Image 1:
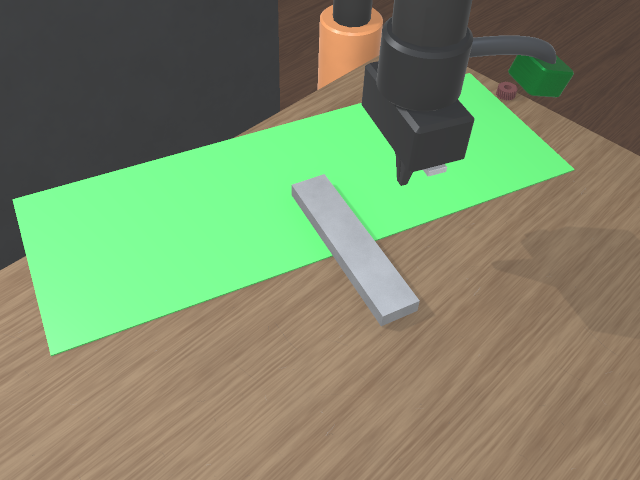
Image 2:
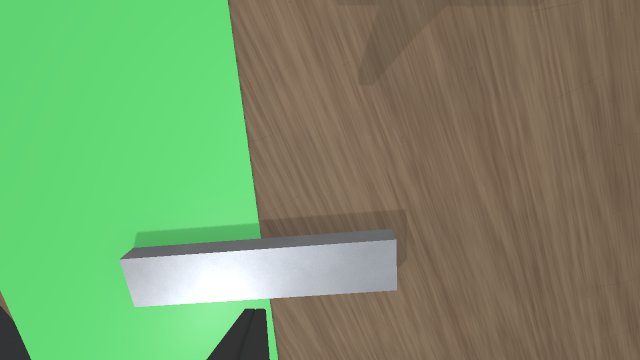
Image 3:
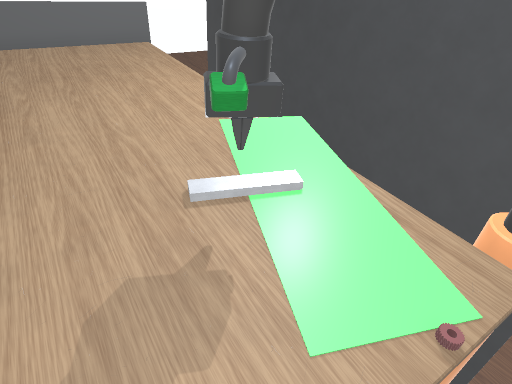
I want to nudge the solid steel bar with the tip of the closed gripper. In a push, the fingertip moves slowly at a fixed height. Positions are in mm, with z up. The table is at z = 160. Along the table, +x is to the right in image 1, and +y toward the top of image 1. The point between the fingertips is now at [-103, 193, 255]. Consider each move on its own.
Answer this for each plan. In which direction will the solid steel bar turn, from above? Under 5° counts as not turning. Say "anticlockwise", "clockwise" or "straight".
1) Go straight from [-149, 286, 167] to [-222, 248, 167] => anticlockwise
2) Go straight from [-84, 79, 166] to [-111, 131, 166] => straight
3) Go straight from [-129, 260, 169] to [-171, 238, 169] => anticlockwise
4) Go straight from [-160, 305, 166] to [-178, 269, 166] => anticlockwise
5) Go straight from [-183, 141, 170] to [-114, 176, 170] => anticlockwise
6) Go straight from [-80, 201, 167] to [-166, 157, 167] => clockwise
